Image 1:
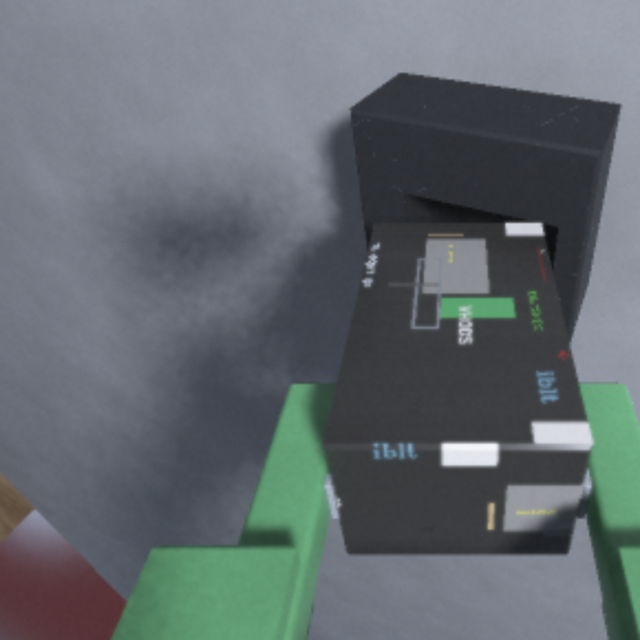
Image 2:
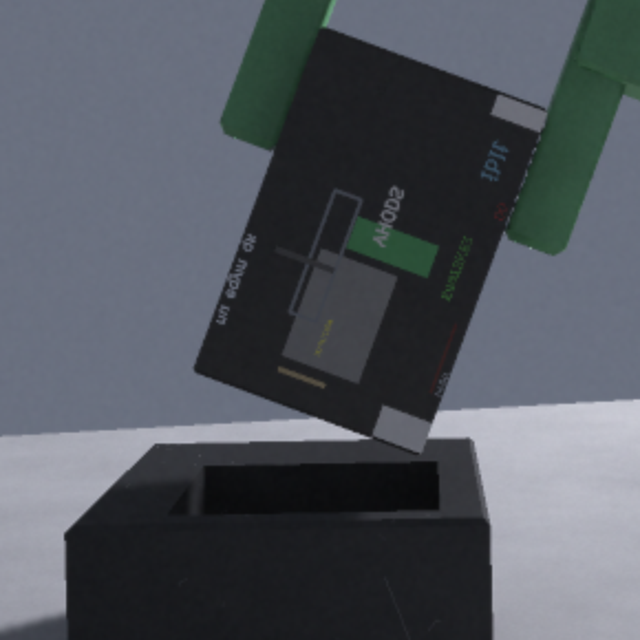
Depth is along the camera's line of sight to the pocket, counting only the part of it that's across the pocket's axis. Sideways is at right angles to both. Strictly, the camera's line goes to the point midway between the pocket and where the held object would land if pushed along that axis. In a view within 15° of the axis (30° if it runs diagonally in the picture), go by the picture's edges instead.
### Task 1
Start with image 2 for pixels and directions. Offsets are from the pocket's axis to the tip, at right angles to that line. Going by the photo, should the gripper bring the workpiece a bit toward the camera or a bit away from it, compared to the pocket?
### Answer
A bit toward the camera, 7 mm.
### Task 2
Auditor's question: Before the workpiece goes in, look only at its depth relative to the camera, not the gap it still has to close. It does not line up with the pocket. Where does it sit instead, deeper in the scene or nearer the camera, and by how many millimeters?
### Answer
Deeper in the scene, 7 mm
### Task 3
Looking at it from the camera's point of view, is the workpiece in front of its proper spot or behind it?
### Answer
behind
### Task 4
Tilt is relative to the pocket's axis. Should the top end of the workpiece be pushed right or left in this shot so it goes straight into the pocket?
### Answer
Left.
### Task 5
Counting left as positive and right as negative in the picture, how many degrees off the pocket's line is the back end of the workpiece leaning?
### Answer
-22°
